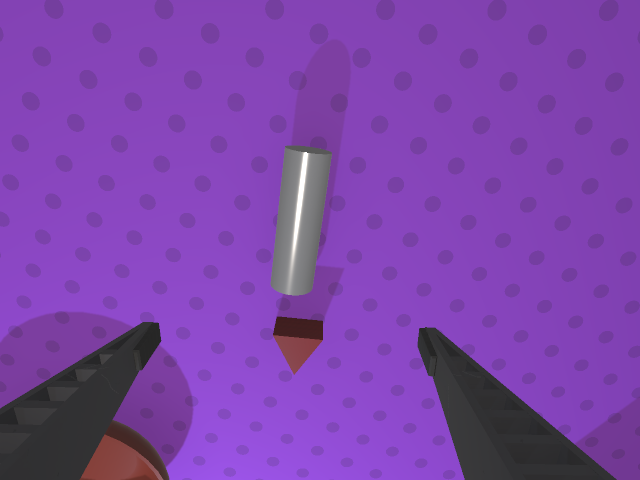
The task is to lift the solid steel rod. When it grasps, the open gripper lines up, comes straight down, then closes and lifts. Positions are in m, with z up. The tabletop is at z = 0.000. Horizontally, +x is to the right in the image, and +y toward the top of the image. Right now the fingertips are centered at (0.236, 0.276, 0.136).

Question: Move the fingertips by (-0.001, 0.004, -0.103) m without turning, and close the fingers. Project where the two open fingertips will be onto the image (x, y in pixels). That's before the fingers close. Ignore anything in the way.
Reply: (230, 221) and (375, 224)

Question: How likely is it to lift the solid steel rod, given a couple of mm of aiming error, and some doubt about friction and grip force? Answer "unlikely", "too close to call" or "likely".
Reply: unlikely
